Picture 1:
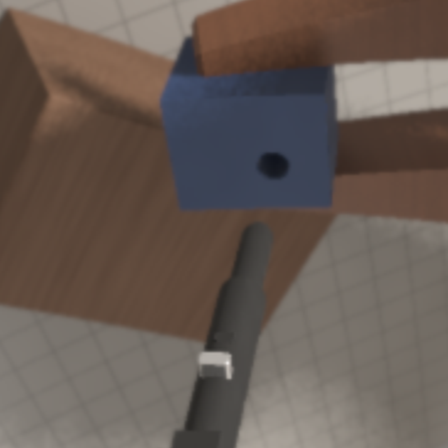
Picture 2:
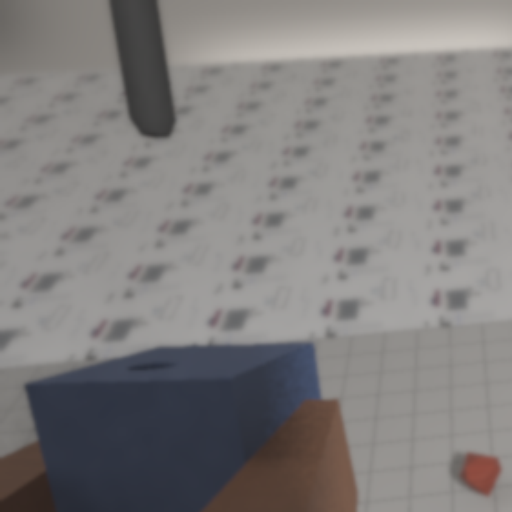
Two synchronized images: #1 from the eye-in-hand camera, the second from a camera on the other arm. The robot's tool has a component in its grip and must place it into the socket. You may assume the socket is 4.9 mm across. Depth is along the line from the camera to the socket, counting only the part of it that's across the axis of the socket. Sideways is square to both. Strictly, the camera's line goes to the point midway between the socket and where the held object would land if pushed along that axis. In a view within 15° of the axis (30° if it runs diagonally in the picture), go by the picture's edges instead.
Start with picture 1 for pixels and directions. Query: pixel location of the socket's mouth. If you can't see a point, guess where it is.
(273, 165)
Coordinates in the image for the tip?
(259, 229)
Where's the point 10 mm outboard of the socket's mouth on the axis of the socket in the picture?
(266, 201)
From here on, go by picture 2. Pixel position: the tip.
(155, 136)
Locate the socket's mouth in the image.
(153, 365)
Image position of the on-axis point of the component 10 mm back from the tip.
(138, 30)
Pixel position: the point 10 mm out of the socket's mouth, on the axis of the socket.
(135, 278)
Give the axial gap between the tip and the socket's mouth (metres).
0.0247 m
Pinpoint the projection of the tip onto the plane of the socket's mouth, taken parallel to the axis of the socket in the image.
(198, 366)
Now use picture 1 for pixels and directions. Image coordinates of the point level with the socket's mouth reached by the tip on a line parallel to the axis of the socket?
(277, 135)
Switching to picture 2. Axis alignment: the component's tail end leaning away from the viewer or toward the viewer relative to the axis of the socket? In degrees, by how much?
away, 2°
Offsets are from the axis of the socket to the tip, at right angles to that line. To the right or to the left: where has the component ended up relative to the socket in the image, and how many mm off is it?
To the right, 4.5 mm
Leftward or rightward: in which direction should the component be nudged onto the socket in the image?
Leftward
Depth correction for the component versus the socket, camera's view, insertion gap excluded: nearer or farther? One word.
farther
